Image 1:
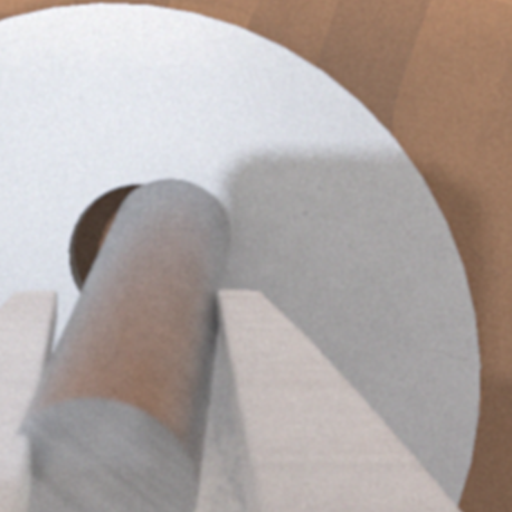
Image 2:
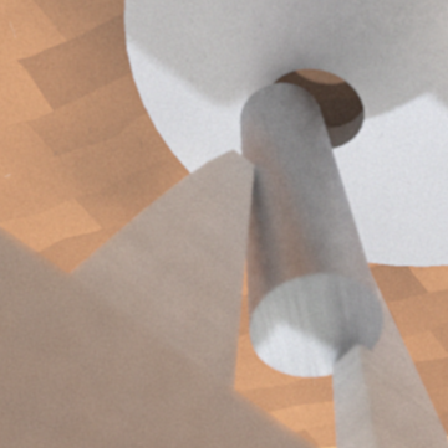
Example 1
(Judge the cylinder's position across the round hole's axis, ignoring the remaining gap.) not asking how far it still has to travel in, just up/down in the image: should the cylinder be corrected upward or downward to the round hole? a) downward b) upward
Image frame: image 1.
a
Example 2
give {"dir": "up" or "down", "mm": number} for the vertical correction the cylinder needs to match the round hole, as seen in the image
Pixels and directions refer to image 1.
{"dir": "down", "mm": 3.4}
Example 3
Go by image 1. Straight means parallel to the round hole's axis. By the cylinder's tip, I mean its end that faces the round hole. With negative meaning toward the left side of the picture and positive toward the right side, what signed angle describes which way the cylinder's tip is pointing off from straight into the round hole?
+6°
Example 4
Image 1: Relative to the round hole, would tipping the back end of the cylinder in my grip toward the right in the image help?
Yes
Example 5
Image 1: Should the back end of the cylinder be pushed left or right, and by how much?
Right, 6°
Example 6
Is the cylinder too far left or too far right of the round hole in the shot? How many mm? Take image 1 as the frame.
Right, 5.1 mm
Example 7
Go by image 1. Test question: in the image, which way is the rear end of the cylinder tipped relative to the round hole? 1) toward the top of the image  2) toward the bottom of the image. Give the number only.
2
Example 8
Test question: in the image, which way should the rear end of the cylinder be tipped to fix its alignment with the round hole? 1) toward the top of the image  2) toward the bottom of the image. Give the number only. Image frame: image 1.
1
